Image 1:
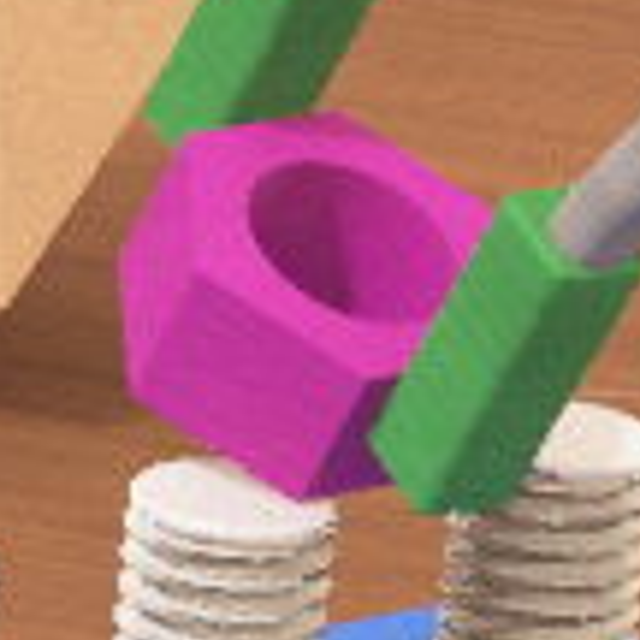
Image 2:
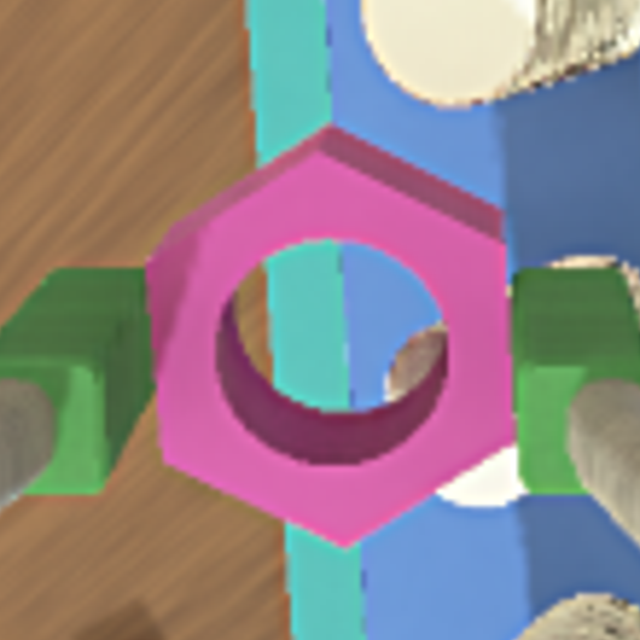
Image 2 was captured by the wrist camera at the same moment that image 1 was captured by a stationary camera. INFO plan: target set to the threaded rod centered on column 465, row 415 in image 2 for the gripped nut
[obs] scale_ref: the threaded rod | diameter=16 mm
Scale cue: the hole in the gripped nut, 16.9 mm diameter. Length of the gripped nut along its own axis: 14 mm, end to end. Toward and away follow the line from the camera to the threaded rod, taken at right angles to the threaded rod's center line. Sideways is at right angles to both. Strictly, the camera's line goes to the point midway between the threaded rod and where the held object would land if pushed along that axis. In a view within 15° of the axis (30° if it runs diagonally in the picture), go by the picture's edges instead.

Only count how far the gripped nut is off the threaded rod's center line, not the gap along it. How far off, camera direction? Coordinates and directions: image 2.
1.6 mm too far from the camera.
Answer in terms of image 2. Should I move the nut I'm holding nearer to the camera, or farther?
I should move it nearer.
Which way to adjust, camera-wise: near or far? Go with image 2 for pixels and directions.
Near.
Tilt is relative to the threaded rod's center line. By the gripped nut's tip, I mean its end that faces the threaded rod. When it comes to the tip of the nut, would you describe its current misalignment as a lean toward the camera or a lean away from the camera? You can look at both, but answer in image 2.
Away
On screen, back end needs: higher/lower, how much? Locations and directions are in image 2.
Higher, 13°
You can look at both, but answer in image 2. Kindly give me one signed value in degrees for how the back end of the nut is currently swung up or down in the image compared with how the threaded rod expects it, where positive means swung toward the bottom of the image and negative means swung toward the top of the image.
+13°
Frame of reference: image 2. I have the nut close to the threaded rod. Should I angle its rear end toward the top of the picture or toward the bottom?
Top
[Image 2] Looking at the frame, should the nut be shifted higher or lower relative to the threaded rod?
Lower
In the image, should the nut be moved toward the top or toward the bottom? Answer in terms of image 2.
Bottom
